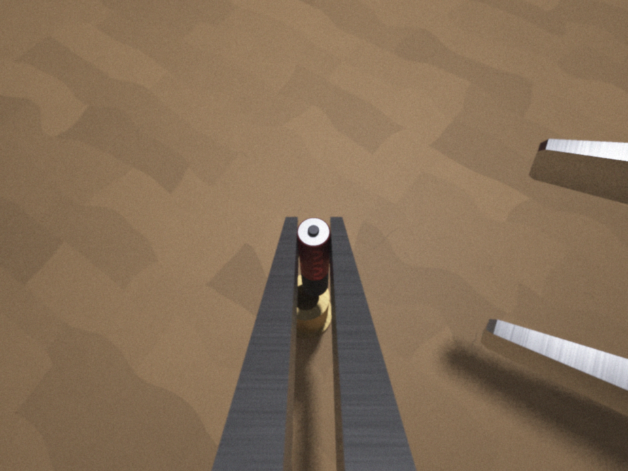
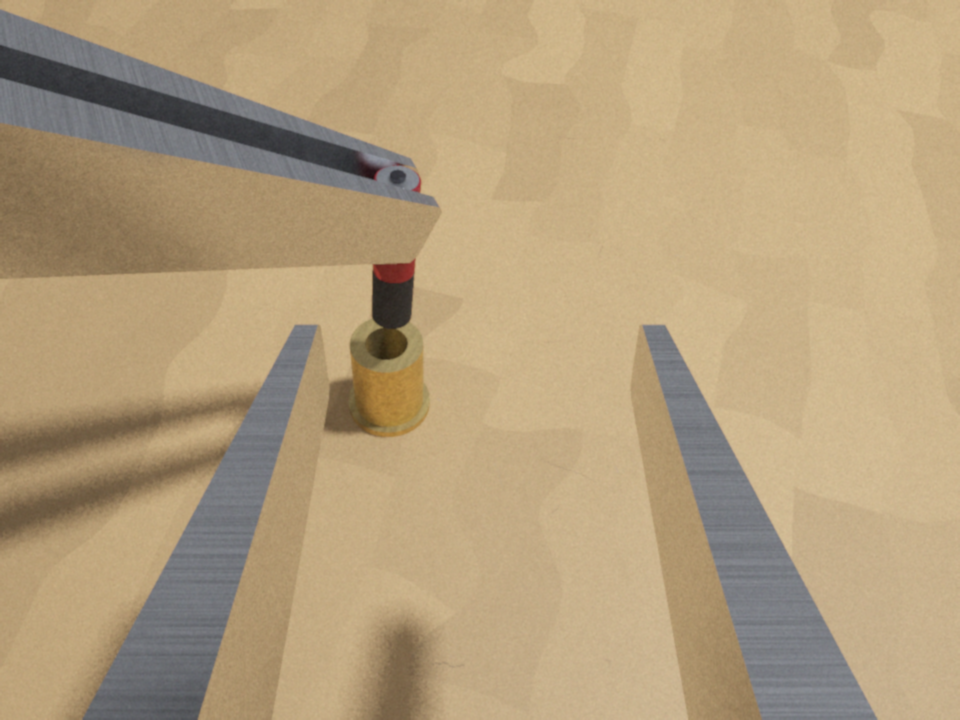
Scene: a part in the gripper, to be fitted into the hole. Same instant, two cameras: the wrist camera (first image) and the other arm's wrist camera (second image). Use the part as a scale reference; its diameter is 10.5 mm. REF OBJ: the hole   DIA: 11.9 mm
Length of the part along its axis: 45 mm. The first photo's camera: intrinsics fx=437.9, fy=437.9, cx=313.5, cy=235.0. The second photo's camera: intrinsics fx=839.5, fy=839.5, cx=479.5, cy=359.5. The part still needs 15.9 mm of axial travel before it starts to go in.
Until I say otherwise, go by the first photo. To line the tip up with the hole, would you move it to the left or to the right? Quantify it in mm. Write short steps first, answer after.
Tip at (315, 284), hole at (305, 296)
Gap along the axis ≈ 15.9 mm
Pushed straight in, it lands at (315, 295)
Its miss has a component of 9.6 px to the right
Scale that way ≈ 2.32 px/mm
Offset = 9.6 / 2.32 = 4.1 mm
=> 4.1 mm left
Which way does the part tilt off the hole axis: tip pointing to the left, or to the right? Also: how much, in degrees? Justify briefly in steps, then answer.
Tip at (315, 284)
30 mm back along its center line: (314, 251)
If it were straight, that would be at (315, 256)
The difference has a component of 0.7 px to the left
At about 2.96 px/mm, that's 0.7 / 2.96 = 0.2 mm
Its back end leans asin(0.2 / 30) = 0° that way
=> 0°
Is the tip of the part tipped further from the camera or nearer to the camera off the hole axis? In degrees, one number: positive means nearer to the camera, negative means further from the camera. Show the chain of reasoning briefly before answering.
If it were straight, the part would be seen about 18° from end-on
It's seen about 22° from end-on
Its back end leans 22 - 18 = 4° further from the camera, so its tip points nearer to the camera
=> +4
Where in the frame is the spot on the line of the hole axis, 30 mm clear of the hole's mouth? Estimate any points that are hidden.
(304, 273)
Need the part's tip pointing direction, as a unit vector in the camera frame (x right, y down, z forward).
[0.01, 0.47, 0.88]
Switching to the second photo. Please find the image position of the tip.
(391, 315)
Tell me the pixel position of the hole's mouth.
(386, 343)
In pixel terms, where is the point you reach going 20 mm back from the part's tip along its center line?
(394, 258)
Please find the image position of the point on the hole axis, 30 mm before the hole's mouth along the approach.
(382, 266)
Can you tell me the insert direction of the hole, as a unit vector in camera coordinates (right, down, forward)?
[-0.06, 0.63, 0.78]
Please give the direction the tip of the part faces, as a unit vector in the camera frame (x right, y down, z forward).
[-0.11, 0.65, 0.75]
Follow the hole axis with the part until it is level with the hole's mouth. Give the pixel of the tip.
(393, 353)
